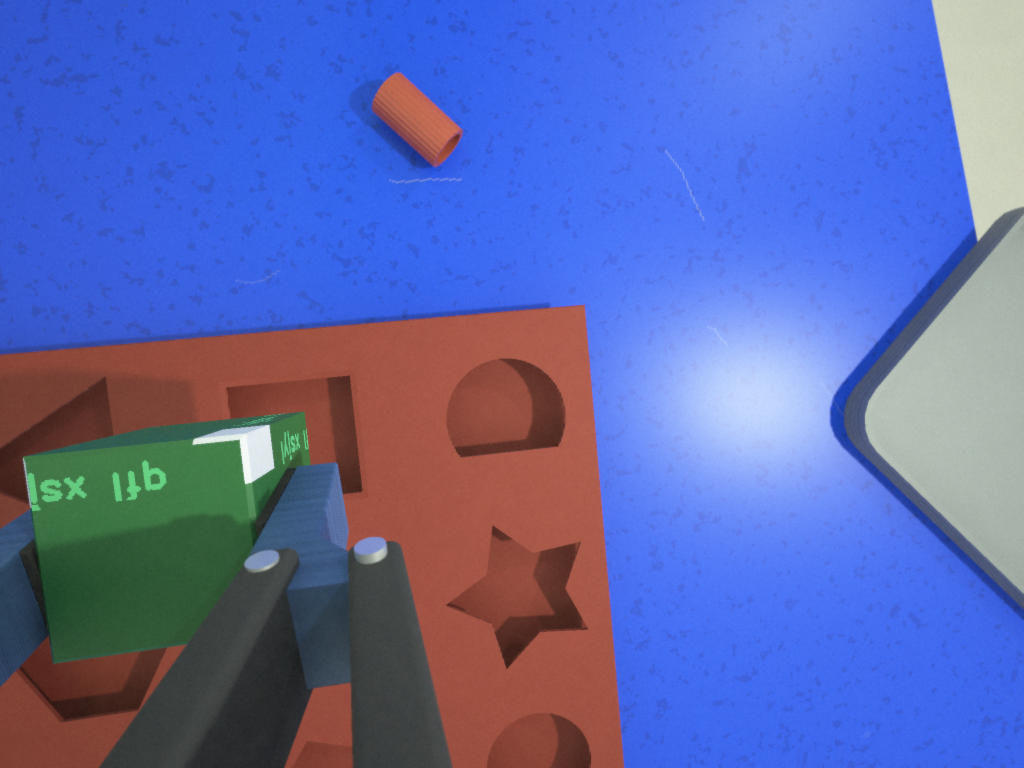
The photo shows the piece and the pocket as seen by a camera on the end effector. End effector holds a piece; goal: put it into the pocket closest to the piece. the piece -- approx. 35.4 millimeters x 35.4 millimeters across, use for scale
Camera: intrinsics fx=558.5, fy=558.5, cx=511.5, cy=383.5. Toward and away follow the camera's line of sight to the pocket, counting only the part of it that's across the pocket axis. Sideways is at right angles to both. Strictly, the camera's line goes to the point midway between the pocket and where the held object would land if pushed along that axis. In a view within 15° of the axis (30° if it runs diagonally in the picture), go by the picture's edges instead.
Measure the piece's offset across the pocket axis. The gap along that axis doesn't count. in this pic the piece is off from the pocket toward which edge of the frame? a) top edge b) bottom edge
b

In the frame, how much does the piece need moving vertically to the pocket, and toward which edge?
4 mm, toward the top edge
